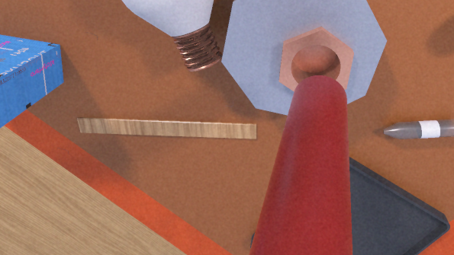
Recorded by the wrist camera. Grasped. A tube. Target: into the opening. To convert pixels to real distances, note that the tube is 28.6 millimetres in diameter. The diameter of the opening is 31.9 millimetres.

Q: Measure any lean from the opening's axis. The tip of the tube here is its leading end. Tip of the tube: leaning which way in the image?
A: Right

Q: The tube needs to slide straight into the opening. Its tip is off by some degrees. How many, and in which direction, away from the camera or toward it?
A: 2.4 degrees, away from the camera.

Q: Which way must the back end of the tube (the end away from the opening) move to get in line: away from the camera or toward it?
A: Away from the camera

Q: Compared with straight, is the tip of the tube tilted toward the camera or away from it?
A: The tip is tilted 2.4° away from the camera.
